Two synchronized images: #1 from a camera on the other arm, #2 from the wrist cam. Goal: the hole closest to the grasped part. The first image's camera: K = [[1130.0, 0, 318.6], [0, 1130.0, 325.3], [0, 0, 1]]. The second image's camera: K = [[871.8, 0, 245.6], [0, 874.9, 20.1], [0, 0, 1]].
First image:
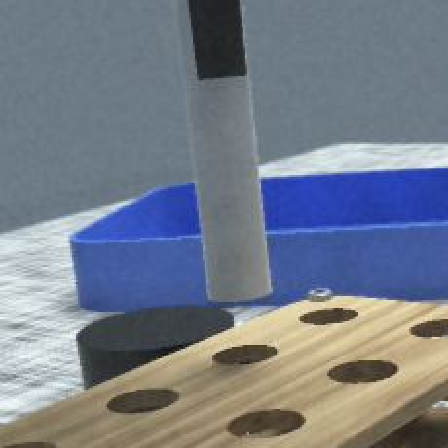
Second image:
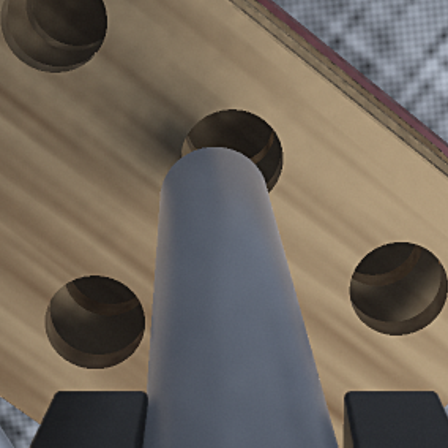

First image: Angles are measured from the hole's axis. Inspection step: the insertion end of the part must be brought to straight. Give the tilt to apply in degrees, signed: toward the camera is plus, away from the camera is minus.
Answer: -2.1°
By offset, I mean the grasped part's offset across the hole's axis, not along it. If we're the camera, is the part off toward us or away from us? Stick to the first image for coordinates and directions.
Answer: toward us
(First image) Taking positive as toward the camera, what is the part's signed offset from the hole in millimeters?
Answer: +2.7 mm
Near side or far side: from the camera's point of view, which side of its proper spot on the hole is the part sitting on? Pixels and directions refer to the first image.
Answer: Near side
